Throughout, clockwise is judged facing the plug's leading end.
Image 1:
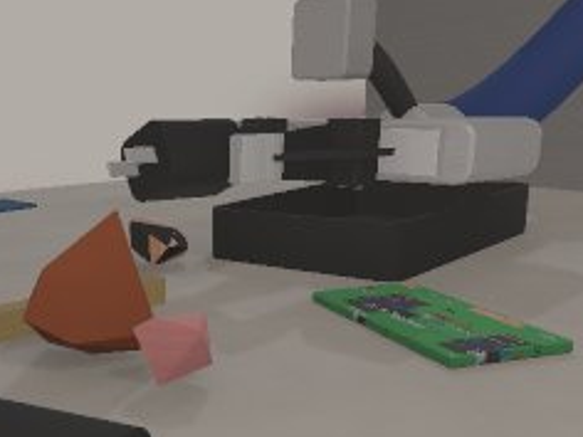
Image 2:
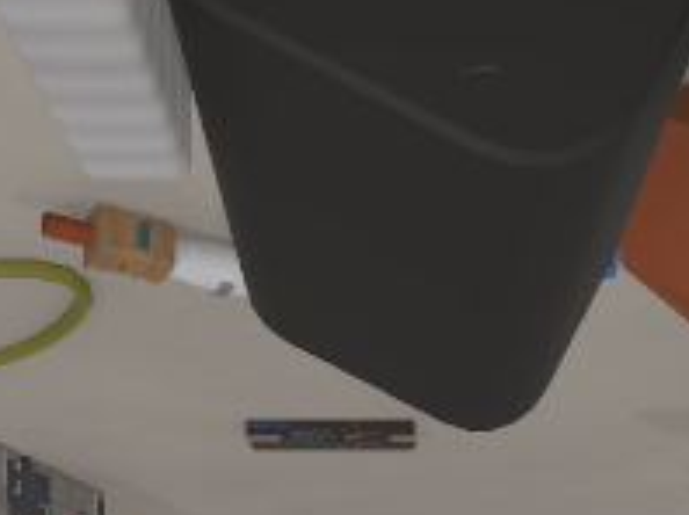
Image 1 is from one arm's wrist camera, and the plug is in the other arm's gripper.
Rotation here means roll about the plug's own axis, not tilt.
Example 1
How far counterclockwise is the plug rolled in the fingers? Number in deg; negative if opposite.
27

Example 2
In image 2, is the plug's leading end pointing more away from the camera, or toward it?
Away
